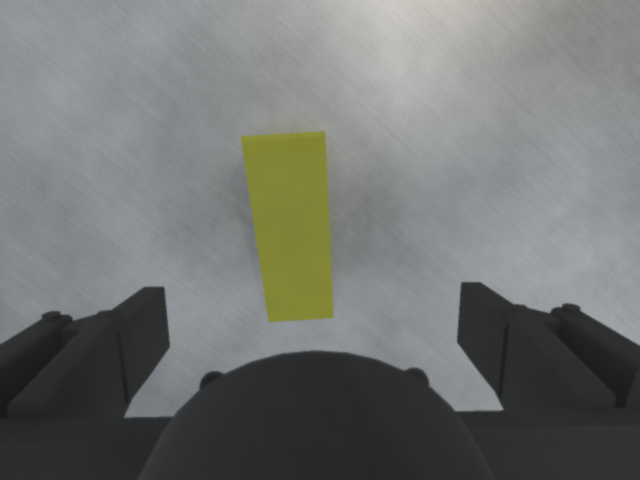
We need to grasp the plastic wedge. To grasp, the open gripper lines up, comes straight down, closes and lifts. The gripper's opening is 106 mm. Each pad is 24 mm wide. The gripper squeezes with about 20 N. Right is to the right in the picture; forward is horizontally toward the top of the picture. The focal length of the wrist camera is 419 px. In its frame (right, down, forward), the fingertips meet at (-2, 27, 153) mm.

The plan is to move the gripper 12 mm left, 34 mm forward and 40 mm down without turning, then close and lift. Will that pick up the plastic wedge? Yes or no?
Yes
